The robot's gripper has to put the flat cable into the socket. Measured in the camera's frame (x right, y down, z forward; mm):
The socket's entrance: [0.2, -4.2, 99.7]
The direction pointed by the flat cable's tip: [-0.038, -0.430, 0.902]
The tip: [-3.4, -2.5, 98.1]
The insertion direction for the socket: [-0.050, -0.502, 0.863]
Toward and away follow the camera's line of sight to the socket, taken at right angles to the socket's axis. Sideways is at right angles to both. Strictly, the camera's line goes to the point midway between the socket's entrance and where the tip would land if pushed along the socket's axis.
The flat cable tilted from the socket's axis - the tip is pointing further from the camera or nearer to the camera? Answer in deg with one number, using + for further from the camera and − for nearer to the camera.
+5

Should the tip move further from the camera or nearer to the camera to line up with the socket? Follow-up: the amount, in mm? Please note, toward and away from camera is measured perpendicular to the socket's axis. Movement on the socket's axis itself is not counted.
0.5 mm nearer

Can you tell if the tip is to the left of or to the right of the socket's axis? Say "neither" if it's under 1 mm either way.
left

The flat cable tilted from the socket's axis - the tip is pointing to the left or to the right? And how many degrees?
0°
